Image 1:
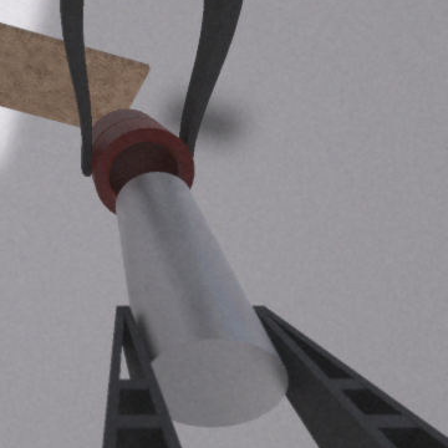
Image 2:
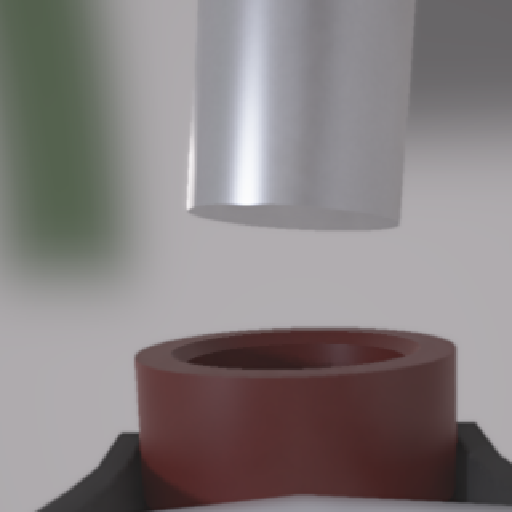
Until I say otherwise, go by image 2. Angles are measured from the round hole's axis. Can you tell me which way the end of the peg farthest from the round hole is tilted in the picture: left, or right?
Right
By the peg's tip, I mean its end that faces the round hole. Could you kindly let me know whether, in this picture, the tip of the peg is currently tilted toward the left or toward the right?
The tip is tilted toward the left.
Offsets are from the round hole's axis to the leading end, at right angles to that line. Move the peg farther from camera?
No
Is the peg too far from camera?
Yes
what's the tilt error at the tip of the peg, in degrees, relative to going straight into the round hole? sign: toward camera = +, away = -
+7°
